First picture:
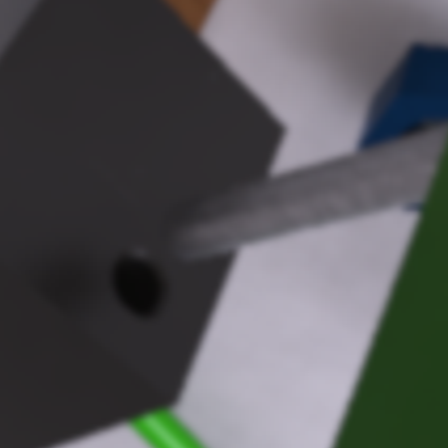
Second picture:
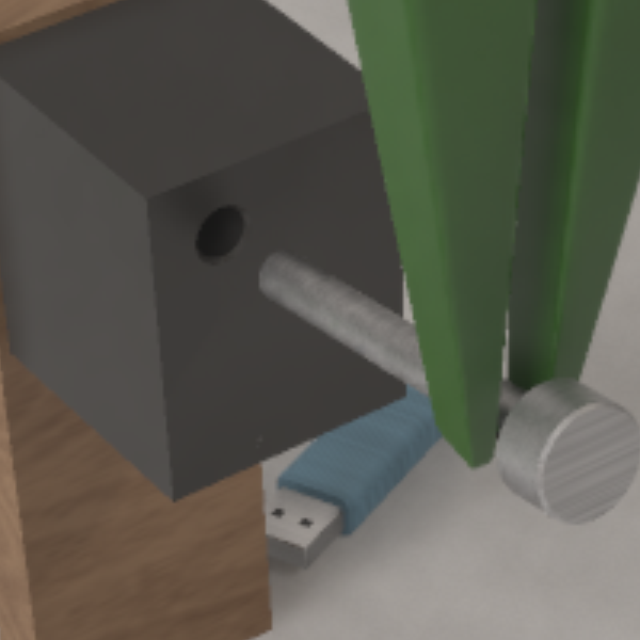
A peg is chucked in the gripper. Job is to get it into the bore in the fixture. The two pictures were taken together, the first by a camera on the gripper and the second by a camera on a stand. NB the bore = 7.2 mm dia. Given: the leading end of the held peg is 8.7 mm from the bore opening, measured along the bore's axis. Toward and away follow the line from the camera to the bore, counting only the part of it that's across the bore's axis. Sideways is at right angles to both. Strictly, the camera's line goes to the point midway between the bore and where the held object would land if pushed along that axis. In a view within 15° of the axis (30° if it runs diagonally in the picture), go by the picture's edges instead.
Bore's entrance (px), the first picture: (141, 283)
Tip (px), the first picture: (186, 230)
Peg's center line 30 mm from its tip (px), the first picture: (389, 176)
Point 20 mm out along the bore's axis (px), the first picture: (271, 227)
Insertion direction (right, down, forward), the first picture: [-0.83, 0.35, 0.44]
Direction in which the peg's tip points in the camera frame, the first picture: [-0.81, 0.22, 0.55]
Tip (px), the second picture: (280, 274)
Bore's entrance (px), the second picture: (223, 235)
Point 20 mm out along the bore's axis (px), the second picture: (314, 309)
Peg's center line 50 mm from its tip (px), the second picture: (511, 416)
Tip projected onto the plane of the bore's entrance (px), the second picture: (241, 242)
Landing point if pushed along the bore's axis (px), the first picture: (131, 254)
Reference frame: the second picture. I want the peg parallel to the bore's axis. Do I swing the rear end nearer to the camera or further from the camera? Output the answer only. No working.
Further
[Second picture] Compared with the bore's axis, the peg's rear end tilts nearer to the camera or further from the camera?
Nearer
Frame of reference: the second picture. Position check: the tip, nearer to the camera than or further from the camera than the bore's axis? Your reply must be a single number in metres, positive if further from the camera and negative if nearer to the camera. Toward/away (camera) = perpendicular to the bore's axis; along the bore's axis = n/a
0.0034
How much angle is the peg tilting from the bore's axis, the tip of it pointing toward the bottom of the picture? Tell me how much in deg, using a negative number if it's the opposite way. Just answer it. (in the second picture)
5
